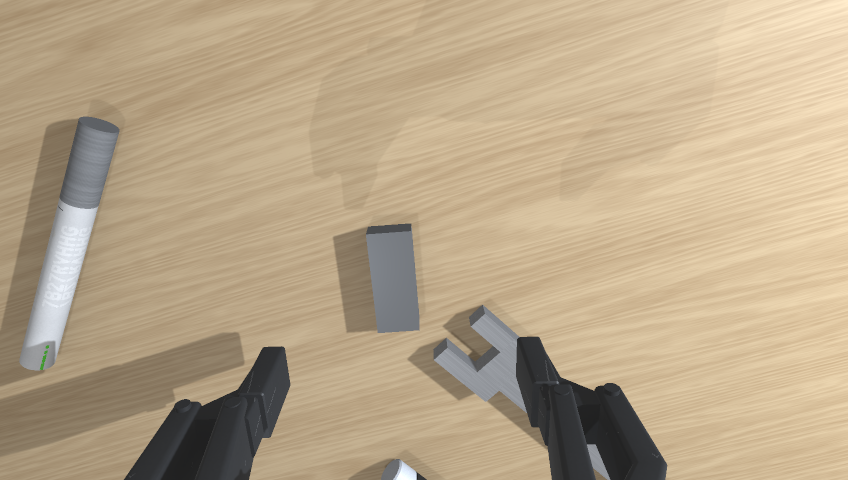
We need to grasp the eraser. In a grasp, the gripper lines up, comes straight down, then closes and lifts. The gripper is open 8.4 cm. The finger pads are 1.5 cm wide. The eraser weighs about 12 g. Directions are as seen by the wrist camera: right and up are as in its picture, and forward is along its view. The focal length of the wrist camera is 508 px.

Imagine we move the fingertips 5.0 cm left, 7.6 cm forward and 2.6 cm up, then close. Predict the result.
A finger hits the eraser on the way in.
